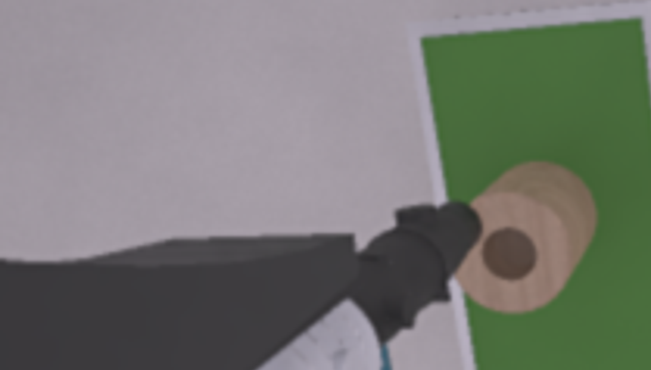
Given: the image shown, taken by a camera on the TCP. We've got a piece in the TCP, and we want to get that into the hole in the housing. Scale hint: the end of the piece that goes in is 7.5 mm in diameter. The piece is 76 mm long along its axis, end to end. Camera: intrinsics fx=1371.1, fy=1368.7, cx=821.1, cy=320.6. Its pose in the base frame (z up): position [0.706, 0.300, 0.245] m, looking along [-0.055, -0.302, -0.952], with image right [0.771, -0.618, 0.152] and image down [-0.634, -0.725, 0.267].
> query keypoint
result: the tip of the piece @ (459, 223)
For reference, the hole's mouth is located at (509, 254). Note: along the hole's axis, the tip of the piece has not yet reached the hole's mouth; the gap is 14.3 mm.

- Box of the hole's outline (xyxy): [481, 227, 537, 280]
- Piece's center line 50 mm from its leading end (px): (333, 328)
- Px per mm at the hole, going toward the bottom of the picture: 6.3
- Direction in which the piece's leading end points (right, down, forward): [0.02, -0.30, 0.96]
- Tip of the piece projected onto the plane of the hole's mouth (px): (481, 204)
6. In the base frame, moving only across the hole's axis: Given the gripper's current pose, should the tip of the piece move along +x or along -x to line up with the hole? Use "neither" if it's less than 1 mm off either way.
-x
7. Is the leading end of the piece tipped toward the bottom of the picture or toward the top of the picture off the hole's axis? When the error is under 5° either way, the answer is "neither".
neither
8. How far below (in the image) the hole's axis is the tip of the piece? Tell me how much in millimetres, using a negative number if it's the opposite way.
-7.9
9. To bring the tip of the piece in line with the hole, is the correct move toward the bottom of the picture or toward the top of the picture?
Down
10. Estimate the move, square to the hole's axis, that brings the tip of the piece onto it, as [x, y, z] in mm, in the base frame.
[-2.0, -8.6, 0.4]
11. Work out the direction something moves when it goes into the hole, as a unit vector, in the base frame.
[0.11, -0.07, -0.99]
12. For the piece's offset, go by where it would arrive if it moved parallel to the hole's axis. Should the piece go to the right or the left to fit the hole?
It should go to the right.
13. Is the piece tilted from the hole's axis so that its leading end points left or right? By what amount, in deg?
Right, 3°
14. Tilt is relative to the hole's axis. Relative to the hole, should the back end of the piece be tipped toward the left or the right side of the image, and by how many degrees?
Toward the right side, 3 degrees
